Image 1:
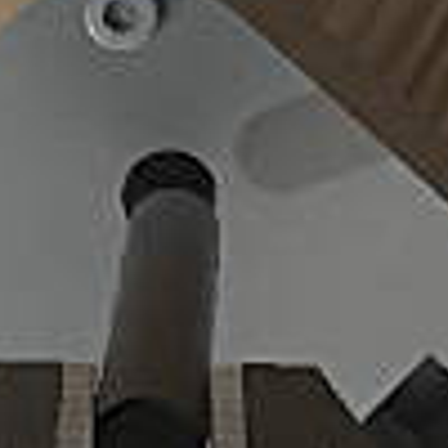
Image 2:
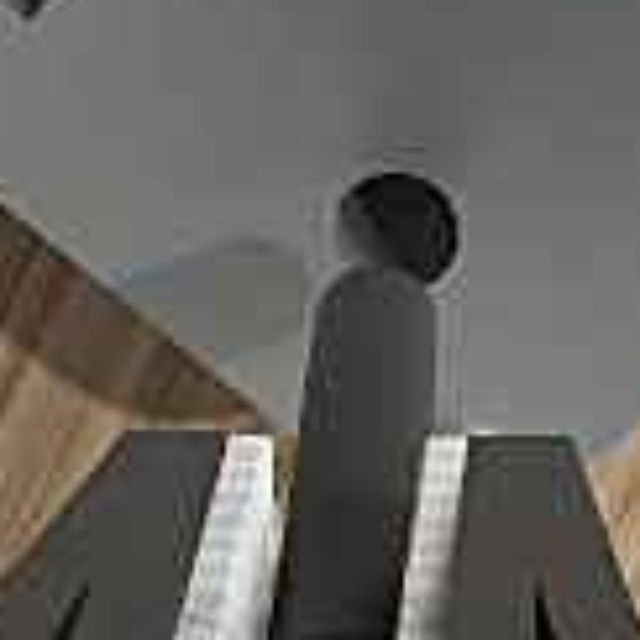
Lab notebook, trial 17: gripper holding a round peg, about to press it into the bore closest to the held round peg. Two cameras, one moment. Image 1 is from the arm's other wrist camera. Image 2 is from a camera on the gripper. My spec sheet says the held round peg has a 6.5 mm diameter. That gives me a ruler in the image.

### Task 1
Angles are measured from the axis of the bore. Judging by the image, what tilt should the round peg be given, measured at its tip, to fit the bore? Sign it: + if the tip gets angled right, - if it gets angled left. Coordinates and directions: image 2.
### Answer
2°
